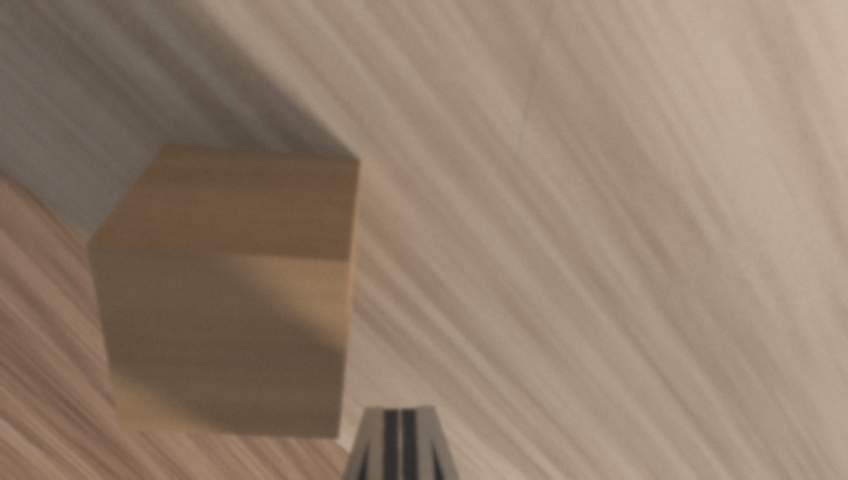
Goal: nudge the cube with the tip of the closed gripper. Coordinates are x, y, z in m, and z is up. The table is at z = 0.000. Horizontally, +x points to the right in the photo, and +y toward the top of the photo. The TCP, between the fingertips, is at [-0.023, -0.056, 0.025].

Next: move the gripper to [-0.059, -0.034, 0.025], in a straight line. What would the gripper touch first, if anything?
The cube
